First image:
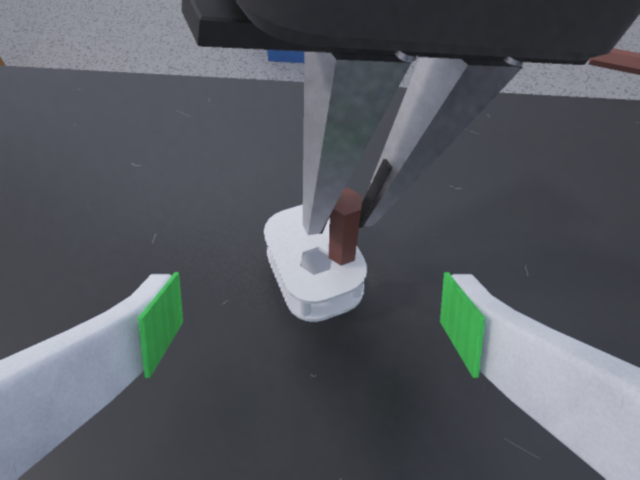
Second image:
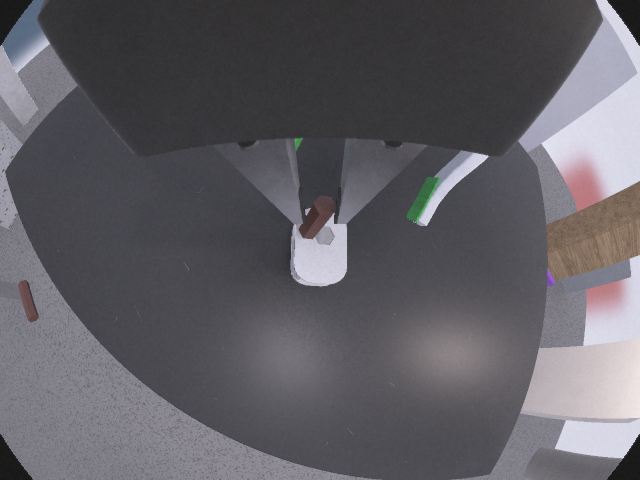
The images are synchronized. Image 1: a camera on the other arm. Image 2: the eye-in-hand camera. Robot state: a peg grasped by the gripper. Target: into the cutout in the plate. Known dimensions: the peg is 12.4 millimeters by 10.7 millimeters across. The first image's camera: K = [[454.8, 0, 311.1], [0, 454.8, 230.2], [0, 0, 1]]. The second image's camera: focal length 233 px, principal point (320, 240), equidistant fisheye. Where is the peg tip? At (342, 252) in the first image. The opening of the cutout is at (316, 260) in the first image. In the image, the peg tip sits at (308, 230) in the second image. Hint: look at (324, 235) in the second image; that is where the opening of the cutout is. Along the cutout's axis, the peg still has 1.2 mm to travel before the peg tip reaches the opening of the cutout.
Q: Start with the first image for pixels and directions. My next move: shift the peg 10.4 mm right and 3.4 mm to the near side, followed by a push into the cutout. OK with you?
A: Not yet. That move goes the wrong way. Swing the peg's tail end 4° to the far side, pivoting on its bottom. Move the peg 10.4 mm left and 3.4 mm to the near side. Then push it straight in.
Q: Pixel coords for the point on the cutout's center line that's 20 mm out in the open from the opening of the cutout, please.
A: (316, 229)
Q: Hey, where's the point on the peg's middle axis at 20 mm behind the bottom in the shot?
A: (344, 224)
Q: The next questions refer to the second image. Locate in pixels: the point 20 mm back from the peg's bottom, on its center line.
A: (317, 217)
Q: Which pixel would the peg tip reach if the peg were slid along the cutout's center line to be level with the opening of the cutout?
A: (307, 231)
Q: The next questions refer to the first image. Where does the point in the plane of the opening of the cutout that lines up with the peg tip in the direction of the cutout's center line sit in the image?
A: (342, 254)
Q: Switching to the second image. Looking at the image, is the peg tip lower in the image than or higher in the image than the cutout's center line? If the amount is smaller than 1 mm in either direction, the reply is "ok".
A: Higher
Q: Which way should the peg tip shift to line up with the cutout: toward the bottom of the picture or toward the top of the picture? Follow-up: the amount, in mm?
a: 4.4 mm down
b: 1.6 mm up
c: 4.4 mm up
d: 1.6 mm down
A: d
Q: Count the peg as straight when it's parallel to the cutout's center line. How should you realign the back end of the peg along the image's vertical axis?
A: Tilt it down
